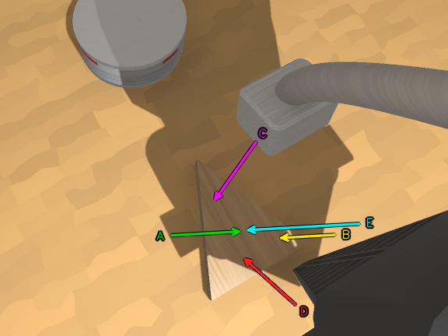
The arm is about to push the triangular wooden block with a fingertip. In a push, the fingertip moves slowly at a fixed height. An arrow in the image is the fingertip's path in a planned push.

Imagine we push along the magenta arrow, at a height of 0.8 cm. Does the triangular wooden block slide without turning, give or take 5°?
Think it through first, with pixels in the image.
The push goes from [256, 141] to [215, 199].
In the image, it goes mostly down.
The center of mass is at [235, 231].
The push's line passes left of the center of mass.
Pushing down, left of the center of mass, turns it counterclockwise.
Answer: No
